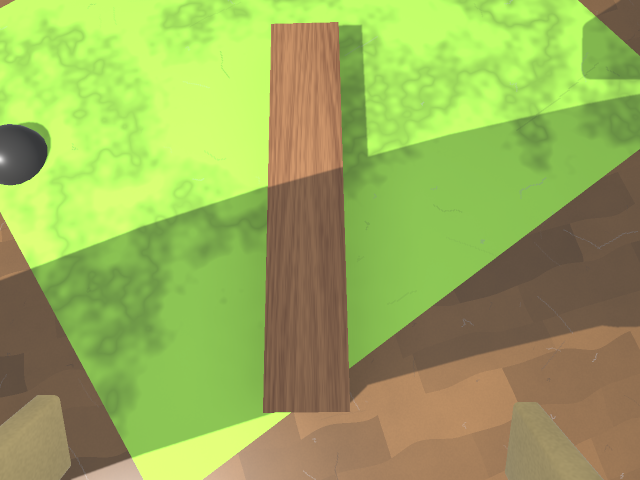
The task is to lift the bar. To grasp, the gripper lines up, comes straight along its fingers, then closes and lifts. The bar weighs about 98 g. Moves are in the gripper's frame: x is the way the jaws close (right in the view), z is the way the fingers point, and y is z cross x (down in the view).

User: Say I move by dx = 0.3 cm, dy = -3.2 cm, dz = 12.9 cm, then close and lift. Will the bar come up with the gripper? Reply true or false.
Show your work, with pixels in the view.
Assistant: Open fingertips: [215, 201] and [416, 201]
Their height above the table: 1.0 cm
Way in: clear.
The fingers overlap it by 2.2 cm from their tips.
Width at the pads: 3.5 cm
Once gripped, the pads press on it head-on.
Weight: about 98 g
Center of mass: [306, 201]
The pads can hold that.
Answer: true

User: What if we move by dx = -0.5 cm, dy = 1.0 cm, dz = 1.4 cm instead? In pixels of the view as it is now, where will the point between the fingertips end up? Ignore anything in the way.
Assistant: [273, 429]

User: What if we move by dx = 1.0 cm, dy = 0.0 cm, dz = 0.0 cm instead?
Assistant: [328, 436]
